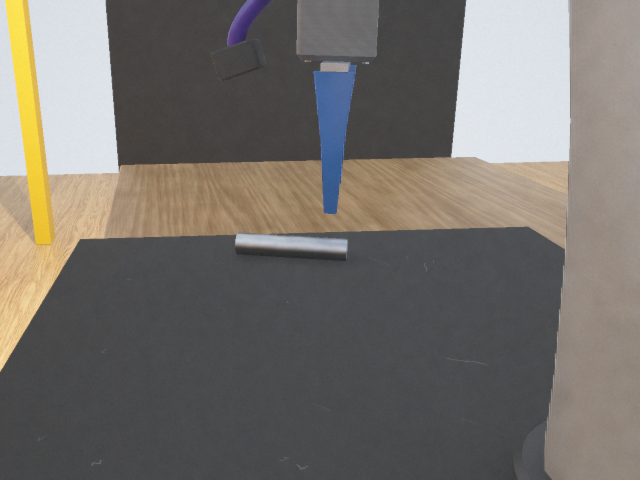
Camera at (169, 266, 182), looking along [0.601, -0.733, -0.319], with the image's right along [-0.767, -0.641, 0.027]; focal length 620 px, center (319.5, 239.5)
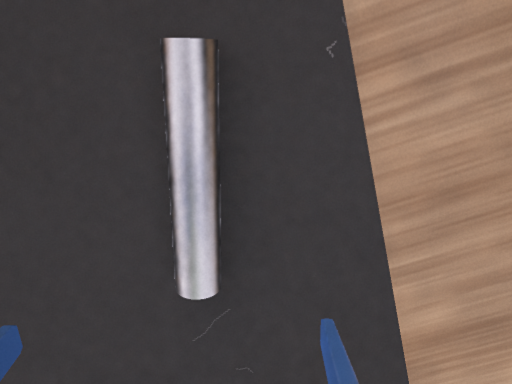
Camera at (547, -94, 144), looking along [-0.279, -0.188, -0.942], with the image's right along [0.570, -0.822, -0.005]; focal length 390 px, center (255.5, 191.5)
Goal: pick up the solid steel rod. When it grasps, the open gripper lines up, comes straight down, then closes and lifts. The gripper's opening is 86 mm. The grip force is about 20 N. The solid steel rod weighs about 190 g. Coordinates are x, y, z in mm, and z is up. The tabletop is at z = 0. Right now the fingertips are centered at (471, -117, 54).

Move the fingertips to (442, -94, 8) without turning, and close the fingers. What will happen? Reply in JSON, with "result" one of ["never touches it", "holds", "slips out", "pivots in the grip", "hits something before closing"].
{"result": "hits something before closing"}
